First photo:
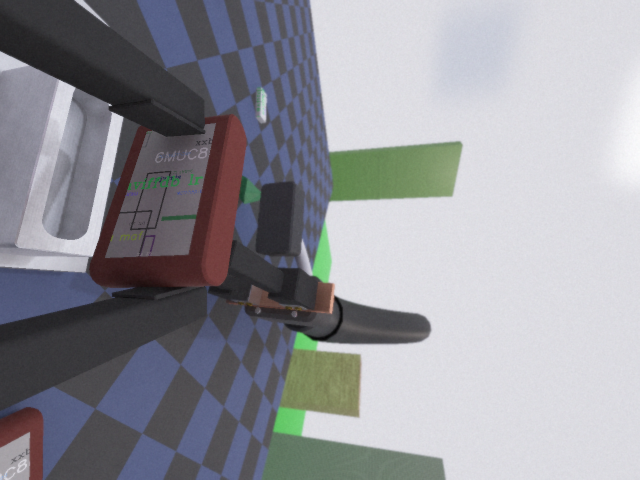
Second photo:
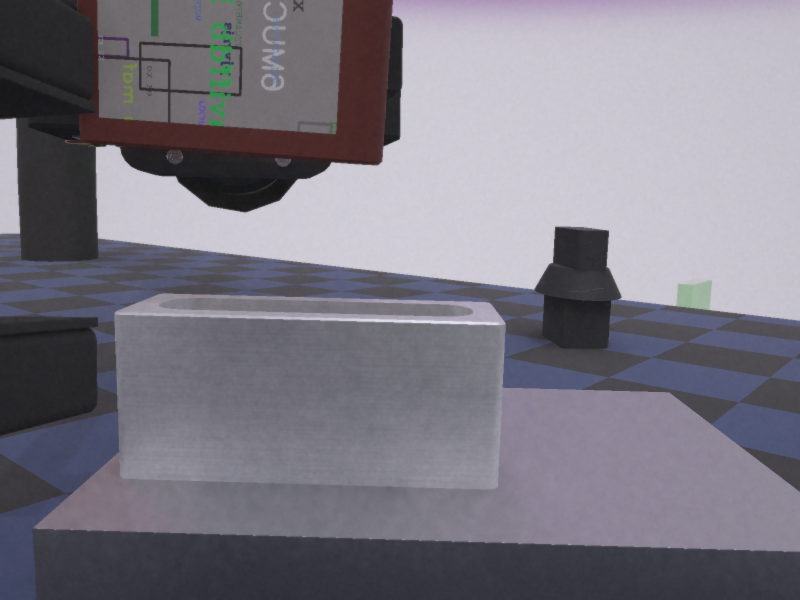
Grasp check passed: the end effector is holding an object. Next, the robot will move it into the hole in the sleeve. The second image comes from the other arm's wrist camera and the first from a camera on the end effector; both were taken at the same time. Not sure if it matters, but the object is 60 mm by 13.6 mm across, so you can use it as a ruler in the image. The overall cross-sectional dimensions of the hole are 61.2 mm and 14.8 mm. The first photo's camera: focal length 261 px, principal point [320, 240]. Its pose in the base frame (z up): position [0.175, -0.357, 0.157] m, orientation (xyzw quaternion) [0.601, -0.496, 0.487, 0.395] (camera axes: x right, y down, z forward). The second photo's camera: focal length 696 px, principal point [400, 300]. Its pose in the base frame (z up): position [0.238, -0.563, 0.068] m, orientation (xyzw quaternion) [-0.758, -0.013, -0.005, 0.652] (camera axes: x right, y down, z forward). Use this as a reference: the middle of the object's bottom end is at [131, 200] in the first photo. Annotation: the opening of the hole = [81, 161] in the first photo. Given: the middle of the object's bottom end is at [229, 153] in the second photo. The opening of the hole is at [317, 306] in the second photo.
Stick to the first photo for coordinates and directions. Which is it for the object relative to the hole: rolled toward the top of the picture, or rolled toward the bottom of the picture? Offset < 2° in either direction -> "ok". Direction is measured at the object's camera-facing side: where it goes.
Up

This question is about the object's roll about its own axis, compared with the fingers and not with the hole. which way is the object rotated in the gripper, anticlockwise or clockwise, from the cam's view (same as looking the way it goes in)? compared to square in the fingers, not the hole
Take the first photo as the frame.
clockwise

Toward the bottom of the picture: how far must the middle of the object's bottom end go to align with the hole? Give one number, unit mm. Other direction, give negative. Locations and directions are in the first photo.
-15

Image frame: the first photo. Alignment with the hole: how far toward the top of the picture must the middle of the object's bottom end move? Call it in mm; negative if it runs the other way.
+15

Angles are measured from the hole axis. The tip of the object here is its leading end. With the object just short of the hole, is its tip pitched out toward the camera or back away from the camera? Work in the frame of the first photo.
Out toward the camera

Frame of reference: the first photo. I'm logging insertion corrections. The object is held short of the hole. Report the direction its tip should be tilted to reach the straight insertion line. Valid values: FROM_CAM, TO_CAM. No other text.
FROM_CAM

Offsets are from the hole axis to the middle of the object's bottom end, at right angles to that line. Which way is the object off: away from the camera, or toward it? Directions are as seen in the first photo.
toward

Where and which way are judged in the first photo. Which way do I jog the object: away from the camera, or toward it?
away
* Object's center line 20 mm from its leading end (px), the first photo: [184, 196]
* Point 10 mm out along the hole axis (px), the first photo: [101, 159]
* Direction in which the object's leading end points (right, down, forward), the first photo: [-0.99, 0.04, 0.15]
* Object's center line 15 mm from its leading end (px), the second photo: [230, 73]
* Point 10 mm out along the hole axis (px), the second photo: [317, 256]
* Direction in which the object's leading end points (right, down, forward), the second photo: [-0.07, 0.98, 0.21]
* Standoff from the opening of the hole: 29 mm
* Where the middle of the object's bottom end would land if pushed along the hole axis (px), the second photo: [230, 303]
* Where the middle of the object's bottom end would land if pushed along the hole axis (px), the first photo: [66, 203]

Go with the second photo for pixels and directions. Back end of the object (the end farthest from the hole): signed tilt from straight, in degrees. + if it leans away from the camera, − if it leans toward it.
-4°

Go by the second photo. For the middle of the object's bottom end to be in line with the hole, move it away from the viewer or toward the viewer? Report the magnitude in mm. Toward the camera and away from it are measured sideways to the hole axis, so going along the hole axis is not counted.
Toward, 5 mm

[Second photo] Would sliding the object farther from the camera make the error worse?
Yes

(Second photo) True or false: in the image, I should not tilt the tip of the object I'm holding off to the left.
True

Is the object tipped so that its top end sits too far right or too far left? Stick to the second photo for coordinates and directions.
right
